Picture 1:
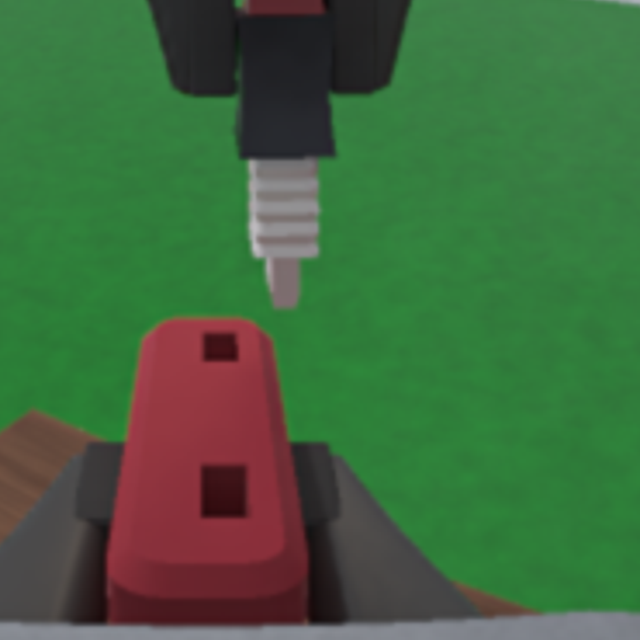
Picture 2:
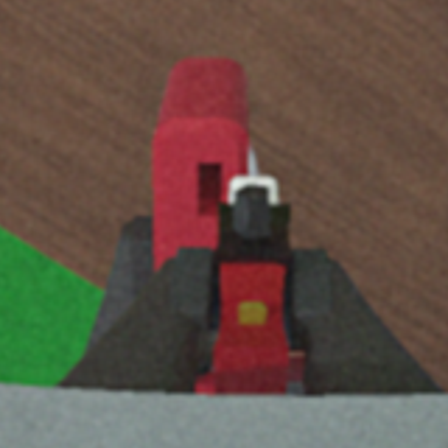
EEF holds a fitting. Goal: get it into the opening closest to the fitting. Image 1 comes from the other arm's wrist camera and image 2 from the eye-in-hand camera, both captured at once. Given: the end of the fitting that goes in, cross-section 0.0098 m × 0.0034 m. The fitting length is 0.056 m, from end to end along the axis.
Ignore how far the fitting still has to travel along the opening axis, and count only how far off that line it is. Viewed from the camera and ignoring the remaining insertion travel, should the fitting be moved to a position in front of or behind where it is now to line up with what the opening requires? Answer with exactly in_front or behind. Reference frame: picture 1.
in_front
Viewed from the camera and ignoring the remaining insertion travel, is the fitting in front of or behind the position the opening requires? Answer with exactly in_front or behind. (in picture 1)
behind
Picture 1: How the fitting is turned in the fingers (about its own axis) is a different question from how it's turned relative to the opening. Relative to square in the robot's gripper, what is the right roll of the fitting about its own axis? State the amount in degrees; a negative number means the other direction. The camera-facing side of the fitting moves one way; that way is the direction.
0
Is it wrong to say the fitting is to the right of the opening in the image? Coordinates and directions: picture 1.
No
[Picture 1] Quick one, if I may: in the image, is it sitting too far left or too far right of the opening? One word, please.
right
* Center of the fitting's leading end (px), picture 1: [282, 298]
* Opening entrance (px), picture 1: [220, 346]
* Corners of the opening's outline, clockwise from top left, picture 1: [202, 332], [236, 332], [239, 361], [202, 361]
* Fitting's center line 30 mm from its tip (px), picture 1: [281, 66]
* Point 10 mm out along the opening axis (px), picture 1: [220, 273]
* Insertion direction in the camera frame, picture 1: [0.00, 0.97, 0.25]
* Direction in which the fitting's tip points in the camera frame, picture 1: [0.02, 0.97, 0.26]
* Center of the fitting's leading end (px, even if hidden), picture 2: [253, 202]
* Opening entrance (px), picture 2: [209, 190]
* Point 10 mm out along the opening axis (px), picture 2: [207, 213]
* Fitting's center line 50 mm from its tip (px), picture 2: [250, 372]
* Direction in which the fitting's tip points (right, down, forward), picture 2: [0.04, -0.31, 0.95]
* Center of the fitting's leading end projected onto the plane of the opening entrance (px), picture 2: [252, 188]
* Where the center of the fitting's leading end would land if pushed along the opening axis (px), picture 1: [281, 344]
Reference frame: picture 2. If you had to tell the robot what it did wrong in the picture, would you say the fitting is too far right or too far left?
I'd say it's too far right.
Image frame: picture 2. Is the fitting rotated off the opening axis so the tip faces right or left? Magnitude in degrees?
Right, 1°
